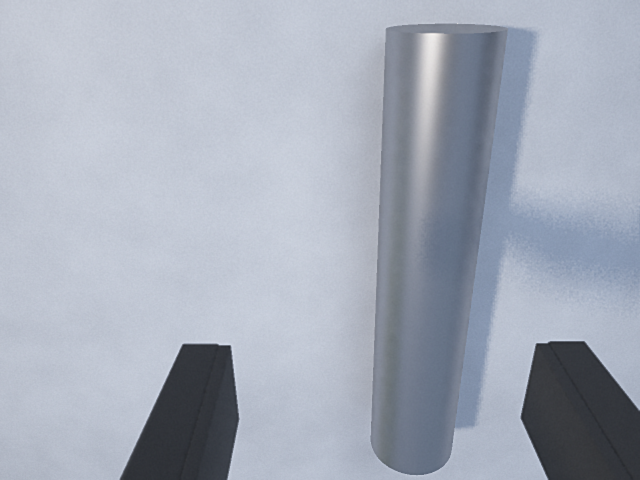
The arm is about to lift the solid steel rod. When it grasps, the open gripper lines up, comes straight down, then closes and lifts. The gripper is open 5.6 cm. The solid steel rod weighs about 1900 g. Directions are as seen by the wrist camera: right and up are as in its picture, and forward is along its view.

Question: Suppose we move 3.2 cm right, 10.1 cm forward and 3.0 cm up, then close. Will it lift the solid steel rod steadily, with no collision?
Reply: No

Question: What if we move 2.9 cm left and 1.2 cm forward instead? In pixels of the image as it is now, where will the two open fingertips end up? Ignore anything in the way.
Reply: [111, 367] and [370, 365]
